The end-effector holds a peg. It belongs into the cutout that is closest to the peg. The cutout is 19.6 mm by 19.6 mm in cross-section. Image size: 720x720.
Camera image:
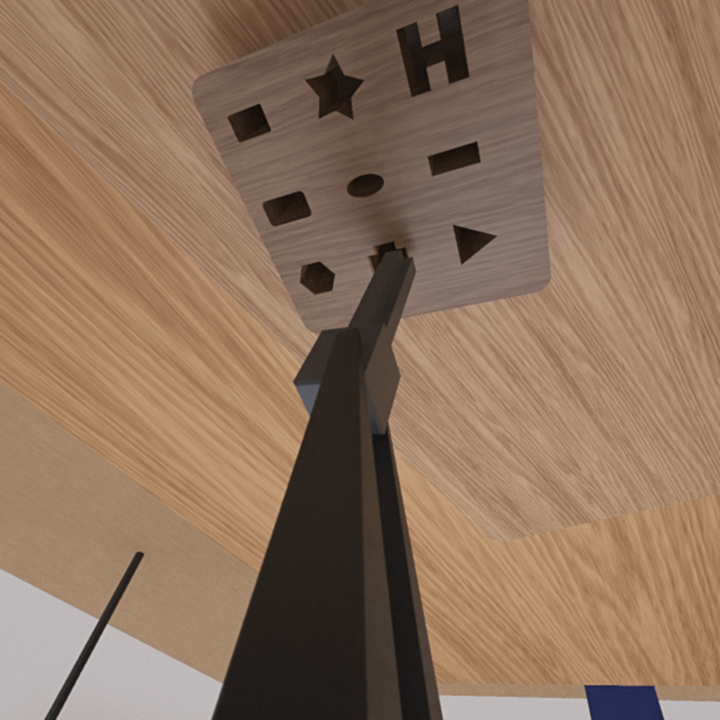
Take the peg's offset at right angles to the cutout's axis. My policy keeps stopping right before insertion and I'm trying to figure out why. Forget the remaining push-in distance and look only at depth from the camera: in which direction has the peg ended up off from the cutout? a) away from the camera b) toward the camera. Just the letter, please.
b

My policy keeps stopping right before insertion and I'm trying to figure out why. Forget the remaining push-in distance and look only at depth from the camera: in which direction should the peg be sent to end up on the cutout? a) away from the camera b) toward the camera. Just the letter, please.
a

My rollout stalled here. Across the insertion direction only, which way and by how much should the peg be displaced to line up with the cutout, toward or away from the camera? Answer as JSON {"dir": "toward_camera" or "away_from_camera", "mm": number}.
{"dir": "away_from_camera", "mm": 3.9}

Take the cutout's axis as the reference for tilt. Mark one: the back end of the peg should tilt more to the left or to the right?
right

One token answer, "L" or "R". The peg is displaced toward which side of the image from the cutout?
R

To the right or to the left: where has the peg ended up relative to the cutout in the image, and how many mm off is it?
To the right, 4.7 mm
